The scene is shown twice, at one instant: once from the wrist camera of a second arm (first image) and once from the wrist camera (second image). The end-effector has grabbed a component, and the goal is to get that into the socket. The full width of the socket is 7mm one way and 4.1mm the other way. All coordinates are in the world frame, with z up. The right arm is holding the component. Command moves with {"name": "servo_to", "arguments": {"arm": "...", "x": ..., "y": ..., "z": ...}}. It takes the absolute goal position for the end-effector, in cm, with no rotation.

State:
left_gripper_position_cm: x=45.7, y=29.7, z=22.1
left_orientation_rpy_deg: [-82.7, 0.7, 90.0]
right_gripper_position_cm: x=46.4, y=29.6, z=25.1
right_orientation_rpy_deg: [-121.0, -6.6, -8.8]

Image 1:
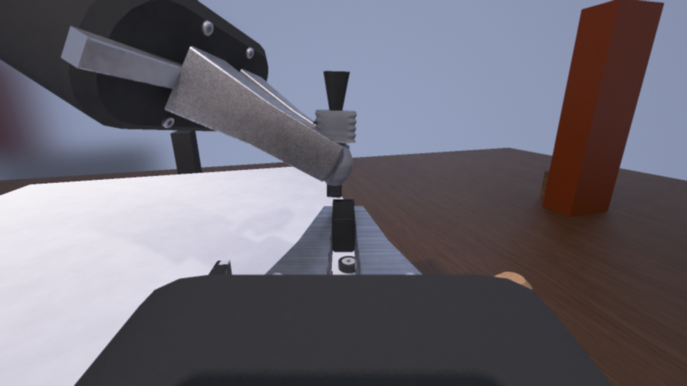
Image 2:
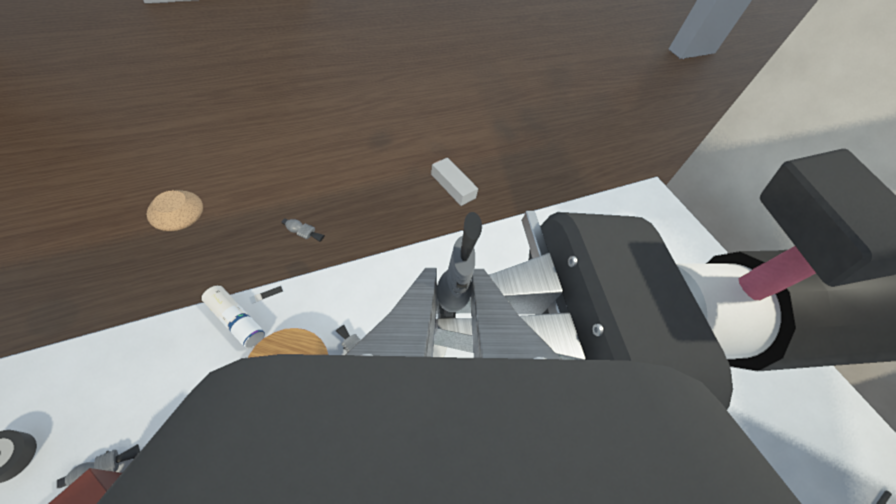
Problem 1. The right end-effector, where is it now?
x=46.4, y=29.6, z=25.1
